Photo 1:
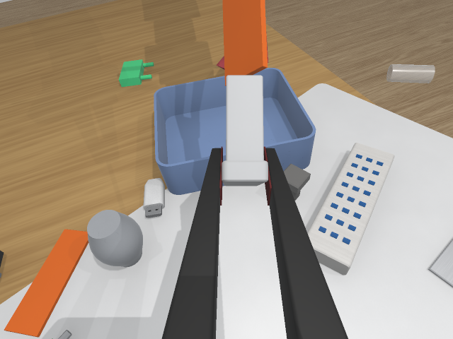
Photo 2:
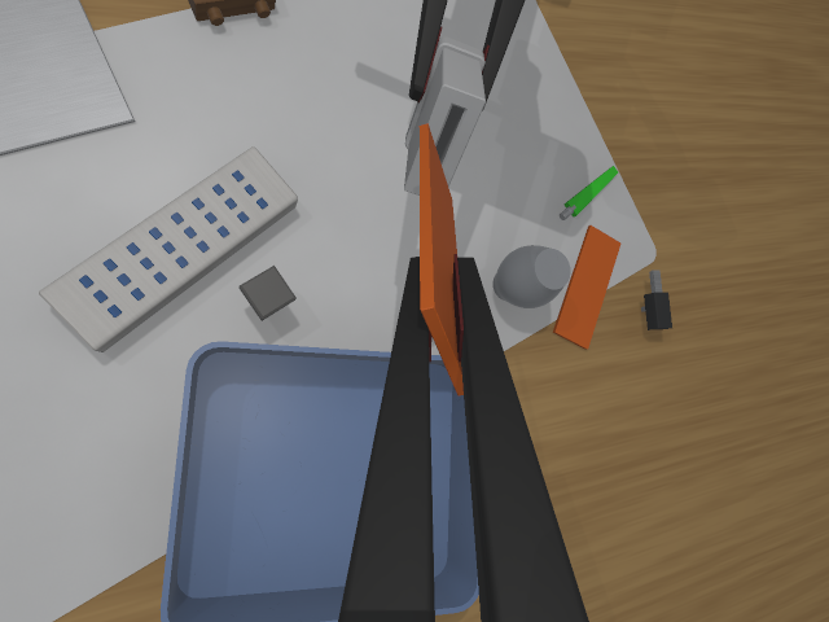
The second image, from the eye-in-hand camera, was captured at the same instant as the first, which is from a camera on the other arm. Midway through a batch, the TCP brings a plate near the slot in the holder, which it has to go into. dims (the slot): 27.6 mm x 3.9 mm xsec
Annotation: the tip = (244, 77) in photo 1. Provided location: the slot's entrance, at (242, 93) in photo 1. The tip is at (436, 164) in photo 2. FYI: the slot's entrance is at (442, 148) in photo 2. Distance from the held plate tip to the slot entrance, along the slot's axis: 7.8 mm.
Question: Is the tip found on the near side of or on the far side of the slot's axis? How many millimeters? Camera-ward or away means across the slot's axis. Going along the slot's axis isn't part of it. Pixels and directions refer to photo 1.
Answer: 1.7 mm to the far side
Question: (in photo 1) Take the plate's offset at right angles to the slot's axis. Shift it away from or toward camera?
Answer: Toward
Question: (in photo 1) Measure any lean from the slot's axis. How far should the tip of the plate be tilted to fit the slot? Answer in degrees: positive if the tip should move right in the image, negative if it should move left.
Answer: -2°
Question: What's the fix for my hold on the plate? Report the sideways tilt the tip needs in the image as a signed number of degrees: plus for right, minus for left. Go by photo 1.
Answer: -2°
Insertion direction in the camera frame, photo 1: [0.00, 0.99, -0.10]
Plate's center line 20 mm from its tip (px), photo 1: (243, 34)
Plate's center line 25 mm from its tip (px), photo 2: (439, 207)
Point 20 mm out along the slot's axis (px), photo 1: (242, 49)
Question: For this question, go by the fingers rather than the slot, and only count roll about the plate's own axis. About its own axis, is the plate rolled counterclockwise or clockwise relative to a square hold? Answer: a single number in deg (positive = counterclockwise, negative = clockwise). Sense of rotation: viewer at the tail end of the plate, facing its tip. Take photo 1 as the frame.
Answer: 18
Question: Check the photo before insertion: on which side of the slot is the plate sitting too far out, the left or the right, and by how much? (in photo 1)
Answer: The right, 1.1 mm
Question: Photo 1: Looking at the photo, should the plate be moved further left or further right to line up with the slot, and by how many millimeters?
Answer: Further left, 1.1 mm
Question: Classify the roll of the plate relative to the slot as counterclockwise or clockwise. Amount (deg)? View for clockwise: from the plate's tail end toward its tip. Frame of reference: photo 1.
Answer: 37° counterclockwise
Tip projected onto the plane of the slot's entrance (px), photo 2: (436, 152)
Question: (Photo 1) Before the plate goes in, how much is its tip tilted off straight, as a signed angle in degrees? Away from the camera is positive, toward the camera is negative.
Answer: +2°
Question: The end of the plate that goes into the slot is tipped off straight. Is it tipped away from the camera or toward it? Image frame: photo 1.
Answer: away
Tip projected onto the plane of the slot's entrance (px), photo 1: (244, 94)
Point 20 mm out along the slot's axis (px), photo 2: (441, 181)
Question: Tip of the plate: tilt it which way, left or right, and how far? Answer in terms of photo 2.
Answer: 2° to the right
